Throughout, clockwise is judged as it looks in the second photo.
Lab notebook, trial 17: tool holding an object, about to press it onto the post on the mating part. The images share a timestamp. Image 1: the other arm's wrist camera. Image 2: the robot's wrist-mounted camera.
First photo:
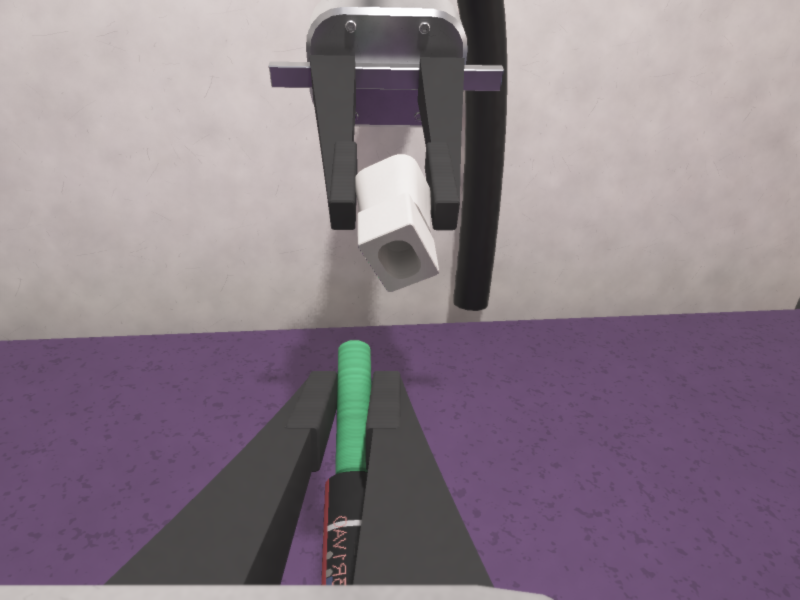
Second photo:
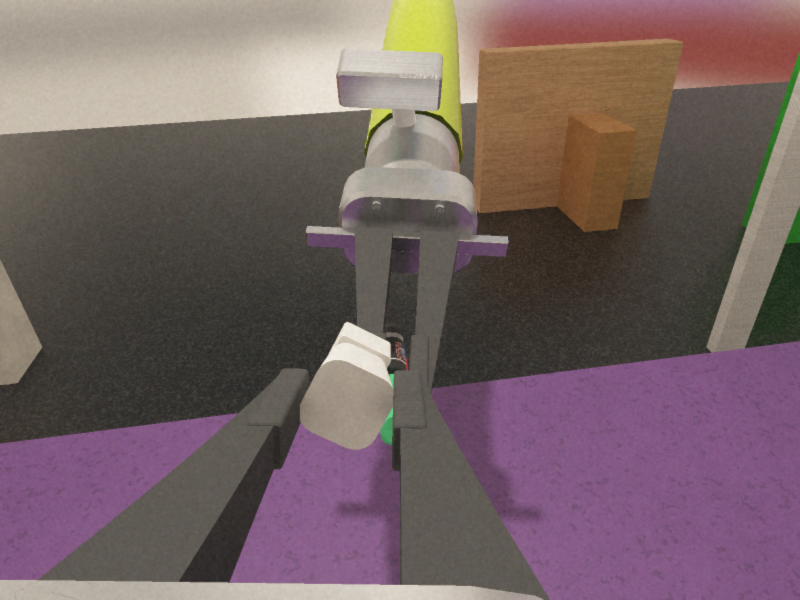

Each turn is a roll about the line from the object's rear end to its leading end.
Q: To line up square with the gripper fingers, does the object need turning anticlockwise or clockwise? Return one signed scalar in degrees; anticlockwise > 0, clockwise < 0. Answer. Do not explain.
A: 26.5

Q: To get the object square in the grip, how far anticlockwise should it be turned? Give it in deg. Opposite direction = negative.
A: 26.5
